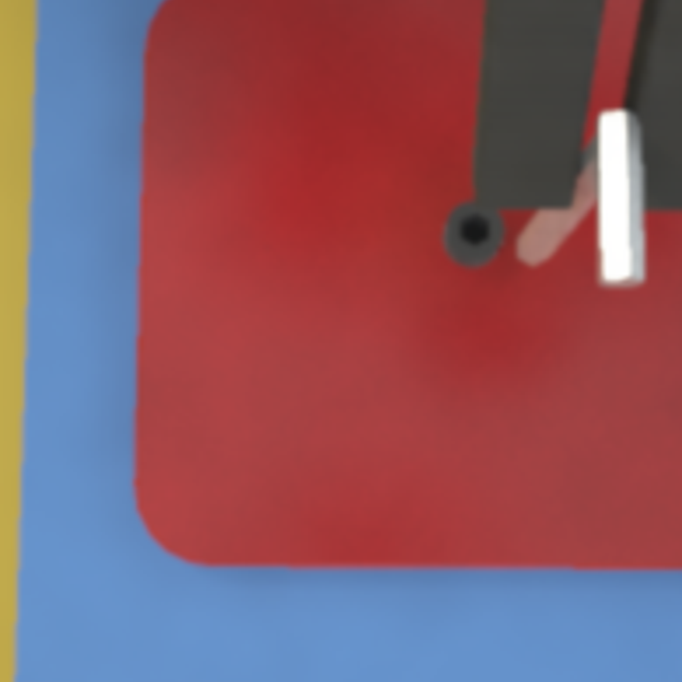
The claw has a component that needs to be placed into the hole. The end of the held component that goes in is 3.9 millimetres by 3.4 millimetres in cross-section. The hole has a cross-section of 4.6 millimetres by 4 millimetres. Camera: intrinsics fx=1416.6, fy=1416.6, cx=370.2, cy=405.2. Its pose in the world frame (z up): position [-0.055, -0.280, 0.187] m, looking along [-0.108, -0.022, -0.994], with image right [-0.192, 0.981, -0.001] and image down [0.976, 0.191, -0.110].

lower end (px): (532, 249)
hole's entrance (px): (474, 229)
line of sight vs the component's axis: 19 degrees
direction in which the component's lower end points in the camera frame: [-0.09, 0.15, 0.98]
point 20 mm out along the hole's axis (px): (487, 189)
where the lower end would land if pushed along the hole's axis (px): (509, 293)

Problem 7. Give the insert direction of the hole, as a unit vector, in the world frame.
[0.00, 0.00, -1.00]

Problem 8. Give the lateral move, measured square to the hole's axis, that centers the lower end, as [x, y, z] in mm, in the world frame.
[-7.4, -6.0, 0.0]

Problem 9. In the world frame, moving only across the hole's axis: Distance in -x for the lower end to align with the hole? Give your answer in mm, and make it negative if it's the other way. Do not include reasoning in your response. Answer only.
+7

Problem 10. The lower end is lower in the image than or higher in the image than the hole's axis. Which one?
lower

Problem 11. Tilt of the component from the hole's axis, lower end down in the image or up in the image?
down

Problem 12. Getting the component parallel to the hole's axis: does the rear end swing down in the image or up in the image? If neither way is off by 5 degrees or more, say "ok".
ok

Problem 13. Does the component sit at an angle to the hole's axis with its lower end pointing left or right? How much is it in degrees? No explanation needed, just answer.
left, 5 degrees

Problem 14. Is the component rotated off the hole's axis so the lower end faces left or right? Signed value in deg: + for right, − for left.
-5

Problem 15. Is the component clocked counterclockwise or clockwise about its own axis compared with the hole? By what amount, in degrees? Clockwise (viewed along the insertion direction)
Unclear from this view: somewhere between 11 degrees clockwise and 17 degrees counterclockwise. A closer look or another angle would help.

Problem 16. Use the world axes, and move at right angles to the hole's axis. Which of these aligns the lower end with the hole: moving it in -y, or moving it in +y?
-y
